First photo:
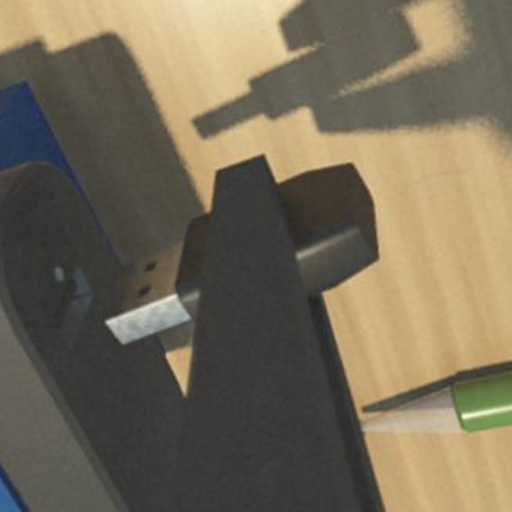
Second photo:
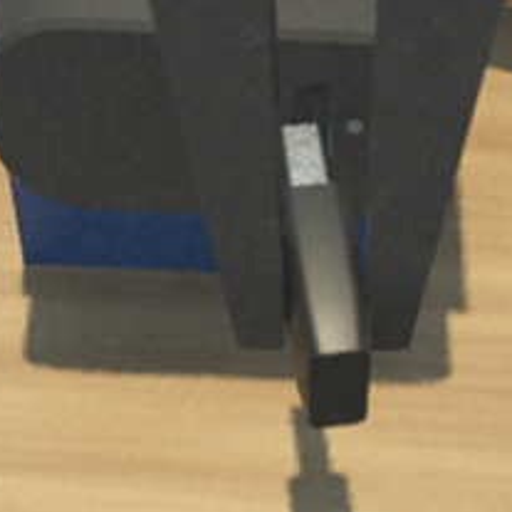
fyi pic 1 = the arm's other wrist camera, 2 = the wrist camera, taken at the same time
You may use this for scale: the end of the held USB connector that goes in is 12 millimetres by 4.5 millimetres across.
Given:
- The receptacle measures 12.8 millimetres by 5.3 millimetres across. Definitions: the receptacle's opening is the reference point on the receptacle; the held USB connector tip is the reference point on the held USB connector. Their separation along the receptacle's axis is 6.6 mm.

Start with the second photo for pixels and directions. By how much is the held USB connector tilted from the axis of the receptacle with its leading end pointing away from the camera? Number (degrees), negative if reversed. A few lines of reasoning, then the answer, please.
If it were straight, the held USB connector would be seen about 45° from end-on
It's seen about 46° from end-on
Its rear end leans 46 - 45 = 1° further from the camera, so its leading end points nearer to the camera
Answer: -1
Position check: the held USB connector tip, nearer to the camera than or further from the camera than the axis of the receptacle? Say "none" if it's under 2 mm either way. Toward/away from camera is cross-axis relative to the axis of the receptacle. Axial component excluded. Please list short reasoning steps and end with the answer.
The second photo: leading end at [299, 159], receptacle at [312, 122]
The first photo: leading end at [121, 304], receptacle at [74, 306]
Let g be the gap along the axis, d the offset away from the second photo's camera, and s the offset to the right in the second photo
s ≈ -1.6 mm
In the second photo it looks 4.5 mm out along the axis: 0.69 g + 0.73 d = 4.5
In the first photo it looks 6.3 mm out along the axis: 0.89 g + 0.38 d - 0.25 s = 6.3
Solving: g = 6.7 mm, d = -0.2 mm
Answer: none
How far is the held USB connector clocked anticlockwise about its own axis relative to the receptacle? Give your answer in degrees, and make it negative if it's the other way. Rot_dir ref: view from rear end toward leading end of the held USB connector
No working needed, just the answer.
3
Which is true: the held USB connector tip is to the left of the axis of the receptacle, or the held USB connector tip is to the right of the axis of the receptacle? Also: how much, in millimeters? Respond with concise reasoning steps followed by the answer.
Leading end at [299, 159], receptacle at [312, 122]
Gap along the axis ≈ 6.6 mm
Pushed straight in, it lands at [300, 122]
Its miss has a component of 12.5 px to the left
Scale that way ≈ 7.8 px/mm
Offset = 12.5 / 7.8 = 1.6 mm
Answer: left, 1.6 mm
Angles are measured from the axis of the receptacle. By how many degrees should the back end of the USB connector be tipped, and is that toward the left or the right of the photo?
7°, toward the left.
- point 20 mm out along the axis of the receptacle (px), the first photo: [206, 272]
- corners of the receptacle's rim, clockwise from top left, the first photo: [78, 265], [93, 294], [70, 350], [53, 319]
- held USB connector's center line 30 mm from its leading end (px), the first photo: [319, 226]
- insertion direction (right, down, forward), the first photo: [-0.90, 0.29, 0.33]
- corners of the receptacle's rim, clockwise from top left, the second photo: [294, 83], [336, 85], [330, 160], [290, 158]
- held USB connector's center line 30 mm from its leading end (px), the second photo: [331, 348]
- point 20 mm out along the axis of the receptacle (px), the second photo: [312, 240]
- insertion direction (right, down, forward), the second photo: [-0.01, -0.85, 0.53]
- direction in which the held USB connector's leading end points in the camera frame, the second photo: [-0.14, -0.84, 0.52]
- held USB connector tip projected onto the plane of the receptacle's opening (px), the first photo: [79, 315]
